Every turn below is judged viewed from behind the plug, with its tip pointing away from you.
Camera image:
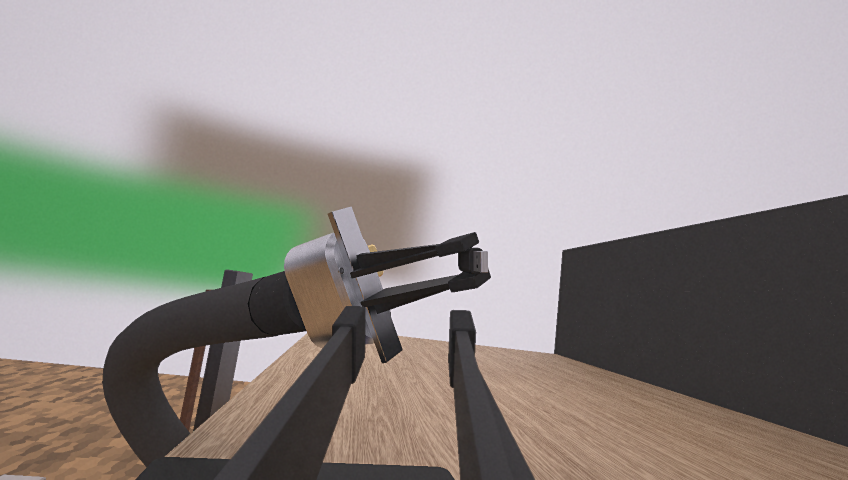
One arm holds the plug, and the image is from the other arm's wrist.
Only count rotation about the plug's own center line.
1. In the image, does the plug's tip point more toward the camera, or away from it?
toward
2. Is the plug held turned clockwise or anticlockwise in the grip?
anticlockwise
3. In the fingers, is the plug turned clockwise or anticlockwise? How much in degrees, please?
anticlockwise, 19°
